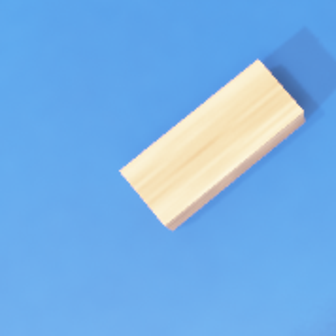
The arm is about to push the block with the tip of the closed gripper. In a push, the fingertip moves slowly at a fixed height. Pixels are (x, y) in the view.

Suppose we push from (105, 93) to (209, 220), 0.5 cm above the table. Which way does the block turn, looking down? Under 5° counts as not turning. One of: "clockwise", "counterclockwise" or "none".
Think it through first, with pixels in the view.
In the view, it goes mostly down.
The center of mass is at (215, 145).
The push's line passes left of the center of mass.
Pushing down, left of the center of mass, turns it counterclockwise.
Answer: counterclockwise
